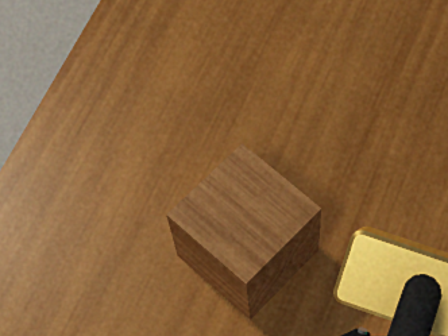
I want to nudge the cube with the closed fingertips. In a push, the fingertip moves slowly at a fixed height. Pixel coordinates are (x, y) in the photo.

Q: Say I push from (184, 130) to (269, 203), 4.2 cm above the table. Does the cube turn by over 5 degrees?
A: Yes.
